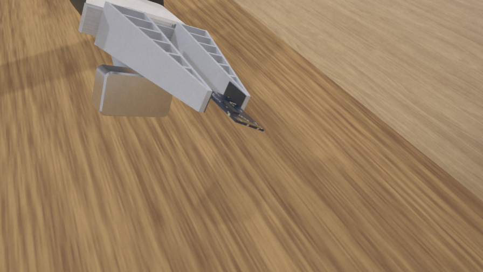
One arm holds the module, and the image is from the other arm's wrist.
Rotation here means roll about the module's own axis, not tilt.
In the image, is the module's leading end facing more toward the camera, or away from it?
Toward
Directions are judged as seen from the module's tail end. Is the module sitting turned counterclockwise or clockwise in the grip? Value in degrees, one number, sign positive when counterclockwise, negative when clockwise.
+12
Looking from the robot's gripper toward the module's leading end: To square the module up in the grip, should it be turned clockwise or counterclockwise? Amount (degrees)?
Clockwise, 12°
